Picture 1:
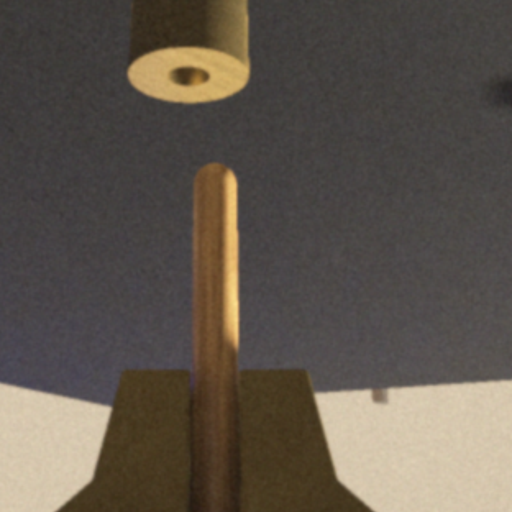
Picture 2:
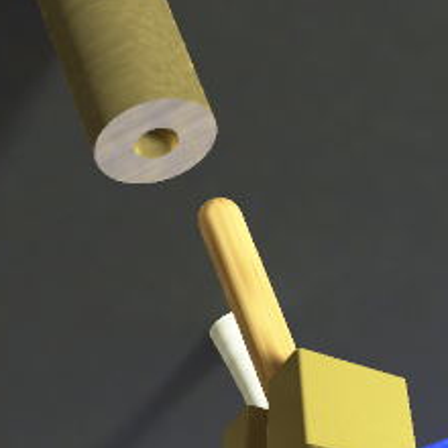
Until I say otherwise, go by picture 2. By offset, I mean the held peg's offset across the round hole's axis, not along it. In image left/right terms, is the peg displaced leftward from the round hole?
No
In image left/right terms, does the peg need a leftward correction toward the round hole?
Yes
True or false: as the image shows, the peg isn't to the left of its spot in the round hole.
True
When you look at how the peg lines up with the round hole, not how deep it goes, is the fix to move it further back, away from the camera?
Yes
